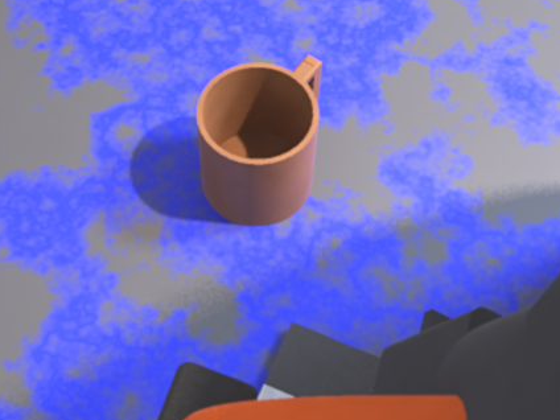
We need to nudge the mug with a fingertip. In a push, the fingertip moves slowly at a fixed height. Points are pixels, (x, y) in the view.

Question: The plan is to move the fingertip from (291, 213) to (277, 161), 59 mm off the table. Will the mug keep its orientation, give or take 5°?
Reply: Yes
